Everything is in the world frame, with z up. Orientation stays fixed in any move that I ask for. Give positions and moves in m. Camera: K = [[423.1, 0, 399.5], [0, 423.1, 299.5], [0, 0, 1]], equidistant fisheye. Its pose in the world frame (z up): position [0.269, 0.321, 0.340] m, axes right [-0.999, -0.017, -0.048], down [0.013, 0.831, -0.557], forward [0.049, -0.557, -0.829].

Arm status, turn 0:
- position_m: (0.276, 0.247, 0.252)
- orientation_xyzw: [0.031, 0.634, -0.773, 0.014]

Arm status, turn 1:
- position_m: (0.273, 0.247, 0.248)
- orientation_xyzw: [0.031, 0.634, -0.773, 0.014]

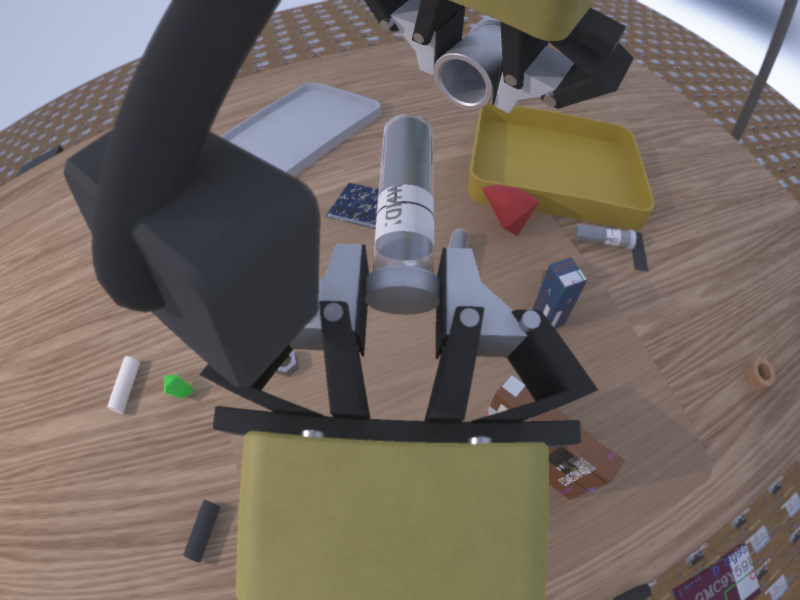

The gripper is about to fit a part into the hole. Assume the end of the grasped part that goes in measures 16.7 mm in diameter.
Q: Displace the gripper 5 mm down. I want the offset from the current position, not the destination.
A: (0.000, 0.000, -0.005)

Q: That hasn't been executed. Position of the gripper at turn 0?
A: (0.276, 0.247, 0.252)

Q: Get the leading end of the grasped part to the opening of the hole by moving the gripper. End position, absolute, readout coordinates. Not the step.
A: (0.253, 0.224, 0.255)
